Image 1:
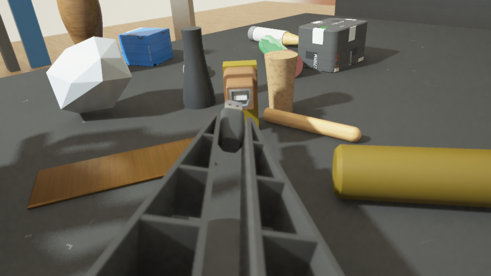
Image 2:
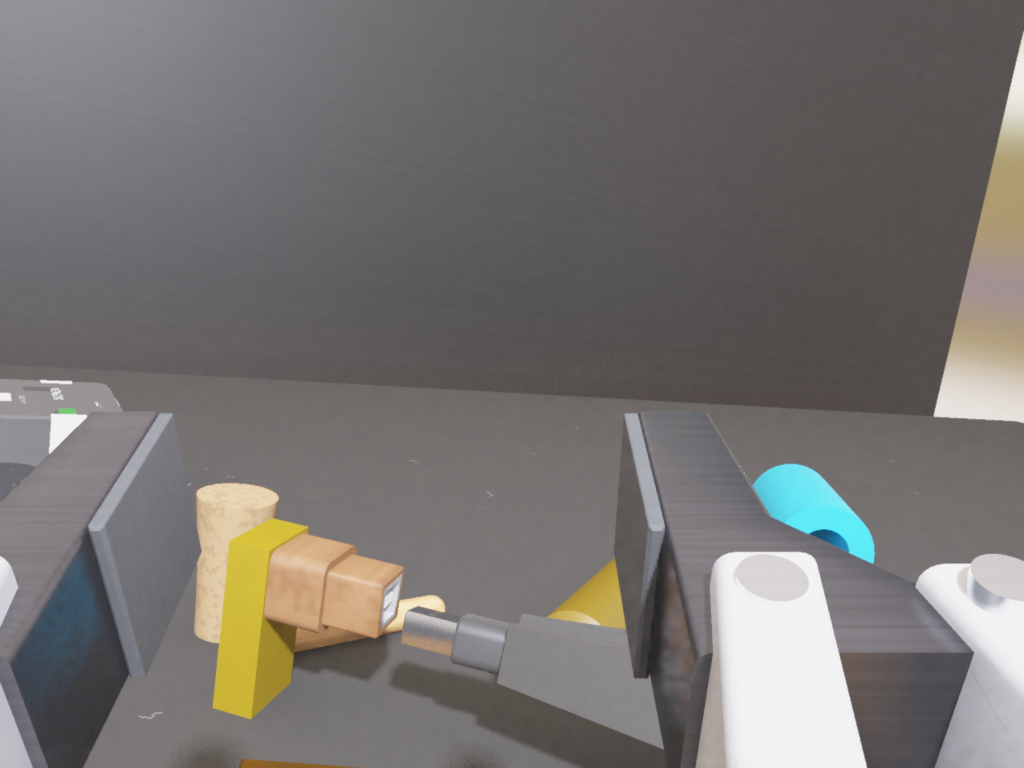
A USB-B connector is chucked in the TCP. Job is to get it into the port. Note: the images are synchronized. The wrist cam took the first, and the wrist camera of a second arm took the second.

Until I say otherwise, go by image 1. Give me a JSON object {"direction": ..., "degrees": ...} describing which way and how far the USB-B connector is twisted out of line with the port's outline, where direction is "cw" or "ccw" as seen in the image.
{"direction": "cw", "degrees": 13}
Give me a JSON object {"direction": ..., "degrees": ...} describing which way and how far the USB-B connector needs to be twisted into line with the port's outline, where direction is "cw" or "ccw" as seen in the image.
{"direction": "ccw", "degrees": 13}
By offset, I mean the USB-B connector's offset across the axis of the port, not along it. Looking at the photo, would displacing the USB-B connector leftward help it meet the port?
No
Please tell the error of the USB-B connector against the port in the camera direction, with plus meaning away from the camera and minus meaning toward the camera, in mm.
+3 mm
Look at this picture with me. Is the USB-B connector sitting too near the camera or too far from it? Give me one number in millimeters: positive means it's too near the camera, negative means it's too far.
-3 mm
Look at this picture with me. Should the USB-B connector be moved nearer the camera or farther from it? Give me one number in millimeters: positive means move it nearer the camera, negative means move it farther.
+3 mm
